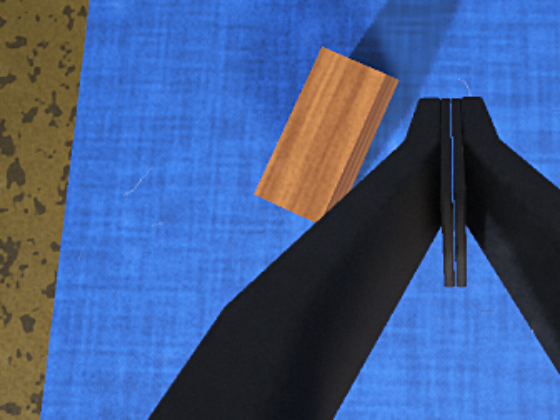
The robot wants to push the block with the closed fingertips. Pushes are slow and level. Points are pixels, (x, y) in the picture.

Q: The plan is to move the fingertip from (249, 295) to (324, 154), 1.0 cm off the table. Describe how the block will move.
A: It slides along with almost no turn.
